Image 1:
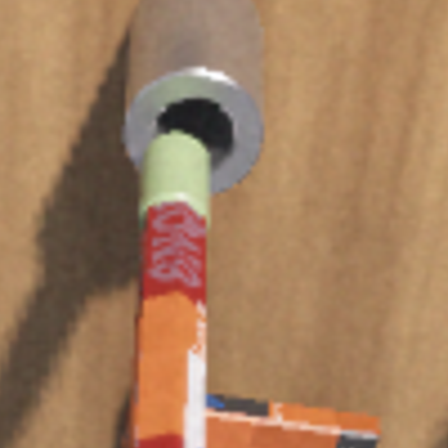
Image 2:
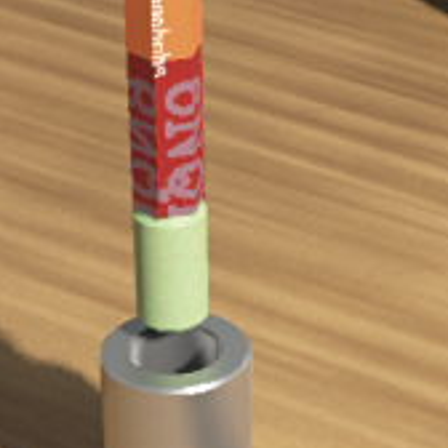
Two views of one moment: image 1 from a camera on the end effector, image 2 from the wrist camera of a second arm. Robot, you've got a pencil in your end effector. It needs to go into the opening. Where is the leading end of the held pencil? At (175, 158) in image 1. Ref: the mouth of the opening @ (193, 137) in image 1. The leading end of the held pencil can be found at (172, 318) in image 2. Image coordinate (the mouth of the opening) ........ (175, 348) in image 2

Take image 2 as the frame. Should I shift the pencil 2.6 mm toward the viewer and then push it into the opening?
Yes. It's already straight, so go ahead.
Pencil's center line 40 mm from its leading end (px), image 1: (168, 360)
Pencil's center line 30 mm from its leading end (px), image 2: (164, 74)
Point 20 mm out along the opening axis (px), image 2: (170, 190)
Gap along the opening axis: 2.3 mm
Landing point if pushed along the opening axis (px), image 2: (173, 335)
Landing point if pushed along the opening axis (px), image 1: (176, 148)
